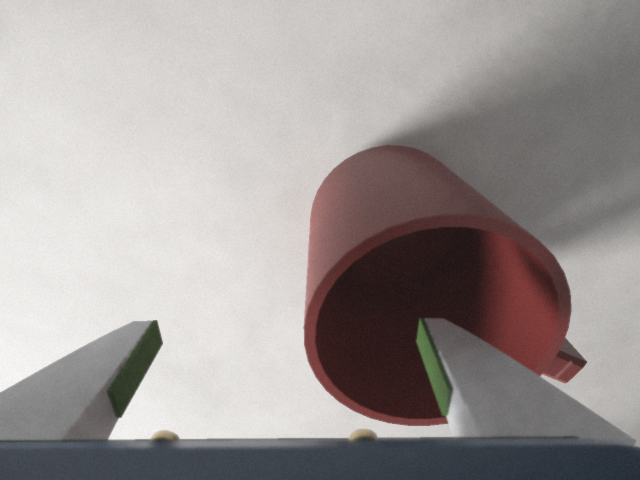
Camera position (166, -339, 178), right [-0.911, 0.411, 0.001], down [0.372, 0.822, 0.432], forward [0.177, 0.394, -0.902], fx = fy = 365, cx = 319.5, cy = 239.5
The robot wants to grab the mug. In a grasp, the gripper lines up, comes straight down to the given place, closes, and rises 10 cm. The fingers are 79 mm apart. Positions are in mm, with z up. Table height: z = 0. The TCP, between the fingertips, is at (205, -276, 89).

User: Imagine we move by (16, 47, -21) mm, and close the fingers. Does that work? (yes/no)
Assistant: no

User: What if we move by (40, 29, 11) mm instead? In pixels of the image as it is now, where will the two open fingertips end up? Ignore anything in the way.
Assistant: (97, 457) and (335, 455)

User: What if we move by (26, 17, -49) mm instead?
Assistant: (176, 307) and (348, 306)

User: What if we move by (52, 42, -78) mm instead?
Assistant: (180, 325) and (318, 324)

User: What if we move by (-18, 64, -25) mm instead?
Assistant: (306, 387) and (490, 386)

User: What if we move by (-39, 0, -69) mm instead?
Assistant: (289, 205) and (461, 203)

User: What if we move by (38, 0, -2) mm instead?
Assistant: (66, 365) and (305, 363)

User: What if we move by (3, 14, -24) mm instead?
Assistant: (199, 318) and (405, 317)
